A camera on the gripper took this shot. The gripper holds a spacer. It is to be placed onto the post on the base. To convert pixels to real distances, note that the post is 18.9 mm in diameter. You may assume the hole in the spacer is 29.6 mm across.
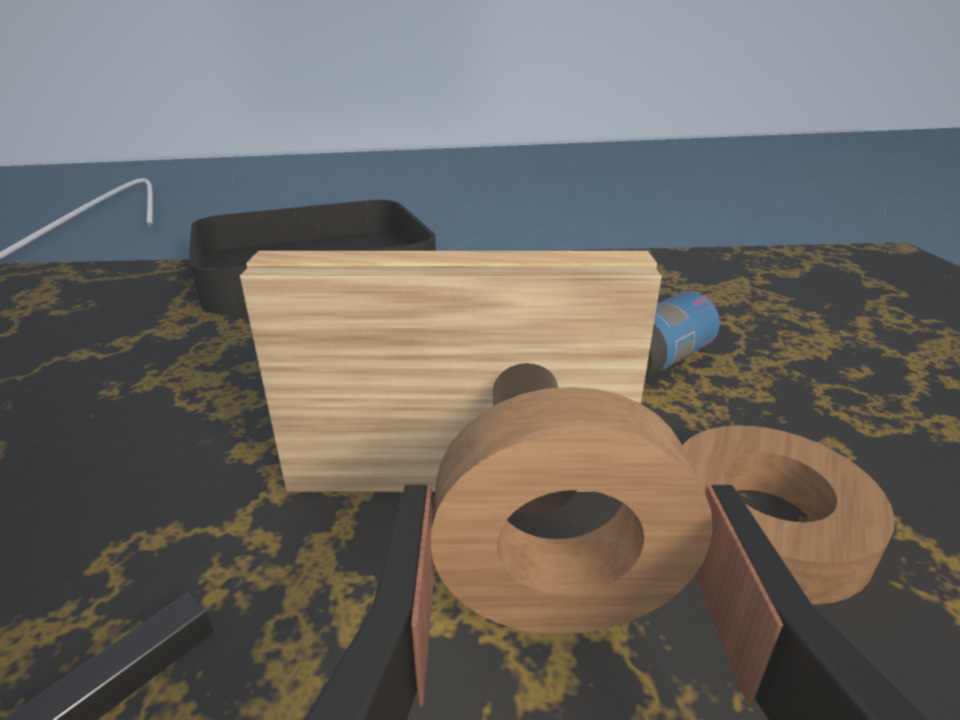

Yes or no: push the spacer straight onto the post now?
No. Move the spacer 0.0050 m left. Then push it straight on.
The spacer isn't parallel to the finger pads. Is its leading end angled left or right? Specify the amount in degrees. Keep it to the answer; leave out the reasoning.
0°
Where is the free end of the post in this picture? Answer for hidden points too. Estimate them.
(537, 482)
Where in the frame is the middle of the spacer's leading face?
(560, 492)
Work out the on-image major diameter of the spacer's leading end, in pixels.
252
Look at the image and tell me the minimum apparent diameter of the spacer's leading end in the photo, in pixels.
189
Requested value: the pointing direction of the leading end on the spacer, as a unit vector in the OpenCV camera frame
[0.00, -0.50, 0.87]
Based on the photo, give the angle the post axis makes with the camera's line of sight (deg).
42
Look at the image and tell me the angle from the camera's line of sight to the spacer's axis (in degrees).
43
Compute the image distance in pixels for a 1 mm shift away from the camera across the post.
3.4
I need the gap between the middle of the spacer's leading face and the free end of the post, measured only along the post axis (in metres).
0.0021
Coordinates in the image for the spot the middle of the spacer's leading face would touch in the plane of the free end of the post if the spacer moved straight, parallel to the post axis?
(559, 485)
